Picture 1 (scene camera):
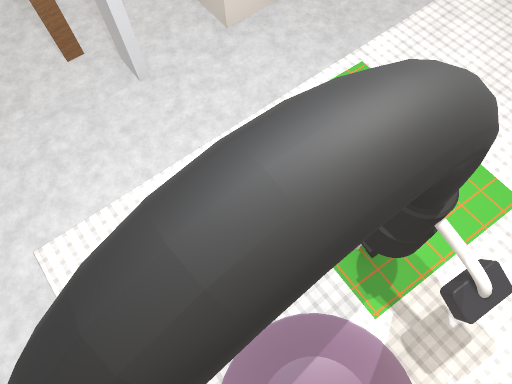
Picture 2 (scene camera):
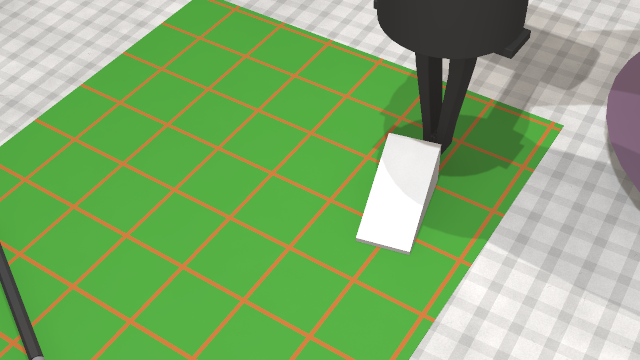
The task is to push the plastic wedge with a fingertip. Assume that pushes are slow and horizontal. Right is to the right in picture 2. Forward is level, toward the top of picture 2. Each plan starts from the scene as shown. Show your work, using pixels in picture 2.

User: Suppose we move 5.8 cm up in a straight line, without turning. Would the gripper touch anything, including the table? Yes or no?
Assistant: Path of the gripper's tip: (437, 146) to (444, 76)
Height above the table: 1.3 cm to 7.1 cm
Nothing is in the way.
Answer: No

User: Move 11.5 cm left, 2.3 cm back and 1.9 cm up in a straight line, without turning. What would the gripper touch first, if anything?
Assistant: Path of the gripper's tip: (437, 146) to (259, 153)
Height above the table: 1.3 cm to 3.2 cm
After 1.6 cm, a finger hits the plastic wedge at (418, 139).
Answer: The plastic wedge

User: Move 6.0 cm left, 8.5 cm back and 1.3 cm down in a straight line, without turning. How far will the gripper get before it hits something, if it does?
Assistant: Path of the gripper's tip: (437, 146) to (349, 262)
Height above the table: 1.3 cm to 0.0 cm
After 0.9 cm, a finger hits the plastic wedge at (436, 143).
Answer: About 0.9 cm

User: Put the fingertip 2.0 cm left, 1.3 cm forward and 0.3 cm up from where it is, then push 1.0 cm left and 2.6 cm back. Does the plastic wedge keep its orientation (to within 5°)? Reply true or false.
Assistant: Center of mass: (402, 187)
Path: (405, 130) to (393, 157)
Looking along the push, its line passes 1.2 cm right of the center of mass.
Pushing on the right turns it counterclockwise.
Answer: false

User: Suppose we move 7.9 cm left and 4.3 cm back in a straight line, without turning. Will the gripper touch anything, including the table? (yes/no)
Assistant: Path of the gripper's tip: (437, 146) to (318, 196)
Height above the table: 1.3 cm to 1.3 cm
After 1.2 cm, a finger hits the plastic wedge at (428, 142).
Answer: yes
